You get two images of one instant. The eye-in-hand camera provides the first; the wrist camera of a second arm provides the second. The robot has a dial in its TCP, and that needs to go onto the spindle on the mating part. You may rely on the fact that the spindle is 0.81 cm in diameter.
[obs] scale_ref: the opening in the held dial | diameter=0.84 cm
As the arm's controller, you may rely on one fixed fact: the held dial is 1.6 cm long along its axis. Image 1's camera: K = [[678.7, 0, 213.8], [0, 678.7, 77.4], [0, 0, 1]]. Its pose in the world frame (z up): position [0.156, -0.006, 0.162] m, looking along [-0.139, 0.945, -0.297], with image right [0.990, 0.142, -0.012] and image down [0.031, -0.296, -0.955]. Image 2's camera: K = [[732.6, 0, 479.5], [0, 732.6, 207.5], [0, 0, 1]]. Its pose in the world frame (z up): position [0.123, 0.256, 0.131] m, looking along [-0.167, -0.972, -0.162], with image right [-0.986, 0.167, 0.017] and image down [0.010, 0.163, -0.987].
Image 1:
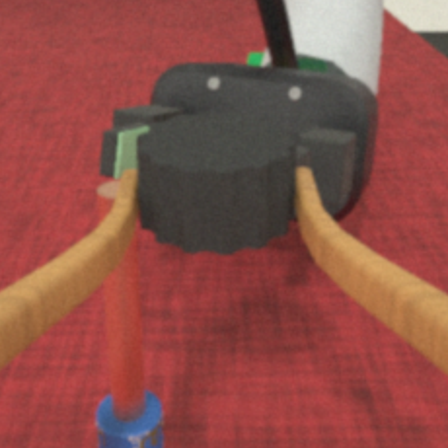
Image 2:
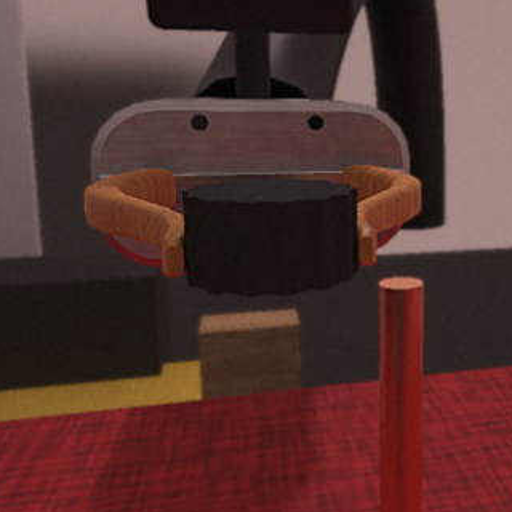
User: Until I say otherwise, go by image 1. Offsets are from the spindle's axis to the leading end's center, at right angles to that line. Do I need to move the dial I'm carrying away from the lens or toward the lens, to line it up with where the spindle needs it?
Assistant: I need to move it away from the lens.

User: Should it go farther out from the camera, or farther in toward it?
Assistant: Farther out from the camera, 13.5 mm.

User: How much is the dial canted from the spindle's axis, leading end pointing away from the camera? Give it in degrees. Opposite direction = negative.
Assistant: 0.0

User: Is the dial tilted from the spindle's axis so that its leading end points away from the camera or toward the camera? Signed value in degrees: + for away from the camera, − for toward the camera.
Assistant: 0.0

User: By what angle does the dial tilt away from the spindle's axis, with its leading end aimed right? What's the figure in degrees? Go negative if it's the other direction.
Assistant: -0.1
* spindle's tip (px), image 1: (115, 189)
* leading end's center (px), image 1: (216, 213)
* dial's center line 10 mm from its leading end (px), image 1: (216, 168)
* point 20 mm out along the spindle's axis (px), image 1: (110, 103)
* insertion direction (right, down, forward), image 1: [0.01, 0.95, 0.30]
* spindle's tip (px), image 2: (401, 282)
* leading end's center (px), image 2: (274, 273)
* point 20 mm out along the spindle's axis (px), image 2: (401, 175)
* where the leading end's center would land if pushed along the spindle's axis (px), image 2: (274, 274)
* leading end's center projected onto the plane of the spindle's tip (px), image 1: (216, 214)
